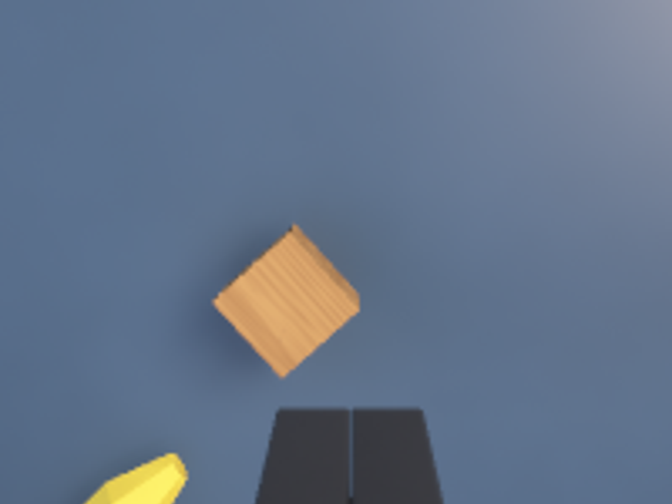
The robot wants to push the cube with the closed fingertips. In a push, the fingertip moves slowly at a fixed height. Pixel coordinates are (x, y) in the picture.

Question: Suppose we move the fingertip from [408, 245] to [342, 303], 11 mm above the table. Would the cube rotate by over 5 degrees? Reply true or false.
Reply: true
